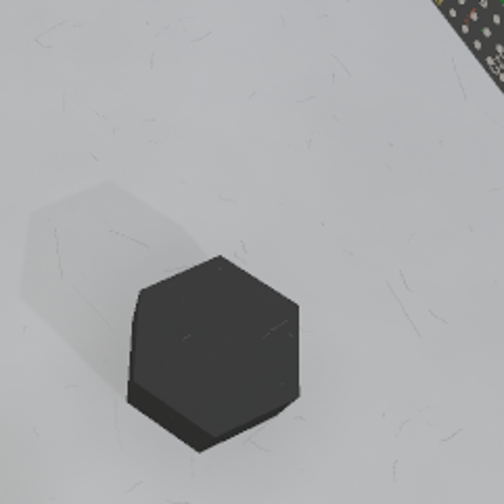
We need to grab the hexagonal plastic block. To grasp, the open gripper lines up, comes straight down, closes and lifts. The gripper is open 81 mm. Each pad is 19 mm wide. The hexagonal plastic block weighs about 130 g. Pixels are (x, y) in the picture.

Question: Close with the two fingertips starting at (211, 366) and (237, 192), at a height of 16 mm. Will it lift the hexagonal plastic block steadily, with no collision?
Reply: No.
